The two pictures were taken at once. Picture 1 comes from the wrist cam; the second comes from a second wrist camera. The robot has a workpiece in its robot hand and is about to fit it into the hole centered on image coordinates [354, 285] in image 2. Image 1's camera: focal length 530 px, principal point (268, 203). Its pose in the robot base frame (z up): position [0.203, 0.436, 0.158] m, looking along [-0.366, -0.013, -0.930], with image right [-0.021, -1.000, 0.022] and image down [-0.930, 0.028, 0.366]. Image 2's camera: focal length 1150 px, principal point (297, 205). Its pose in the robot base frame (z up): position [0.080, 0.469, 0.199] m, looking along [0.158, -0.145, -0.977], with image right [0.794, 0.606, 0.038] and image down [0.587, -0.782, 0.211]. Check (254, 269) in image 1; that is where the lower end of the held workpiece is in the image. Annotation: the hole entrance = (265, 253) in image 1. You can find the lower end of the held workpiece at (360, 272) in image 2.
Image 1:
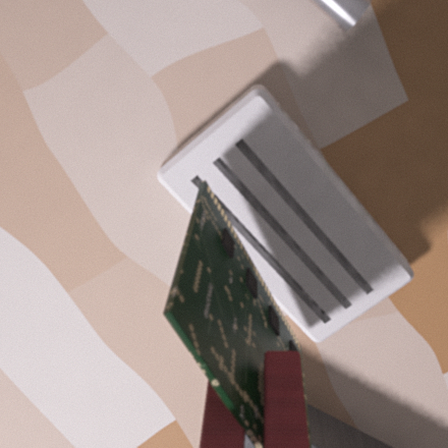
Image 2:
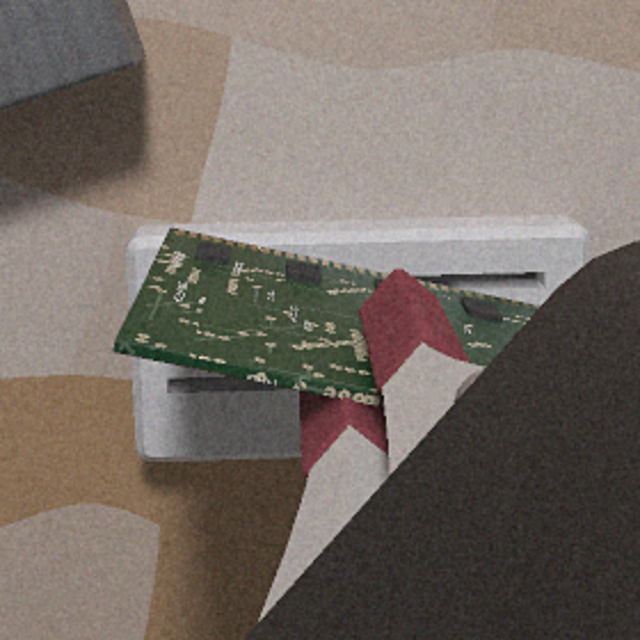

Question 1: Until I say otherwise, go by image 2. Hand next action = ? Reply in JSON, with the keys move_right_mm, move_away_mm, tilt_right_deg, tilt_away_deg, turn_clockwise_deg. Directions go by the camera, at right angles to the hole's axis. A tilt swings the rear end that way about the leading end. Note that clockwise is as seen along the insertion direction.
{"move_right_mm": -1.6, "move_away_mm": 3.6, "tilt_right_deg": 1, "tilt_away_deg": 2, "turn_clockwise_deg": -13}
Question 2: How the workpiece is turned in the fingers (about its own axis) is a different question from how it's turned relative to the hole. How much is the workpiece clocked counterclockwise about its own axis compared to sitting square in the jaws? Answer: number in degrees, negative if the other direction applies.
27
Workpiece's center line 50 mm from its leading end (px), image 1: (251, 387)
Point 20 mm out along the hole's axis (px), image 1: (266, 286)
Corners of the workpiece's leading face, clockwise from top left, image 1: (202, 185), (207, 182), (299, 341), (295, 343)
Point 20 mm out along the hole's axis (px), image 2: (366, 321)
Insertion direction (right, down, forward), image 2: [-0.04, -0.21, 0.98]
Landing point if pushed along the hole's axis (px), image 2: (357, 263)
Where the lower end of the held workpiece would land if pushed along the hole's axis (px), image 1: (254, 260)
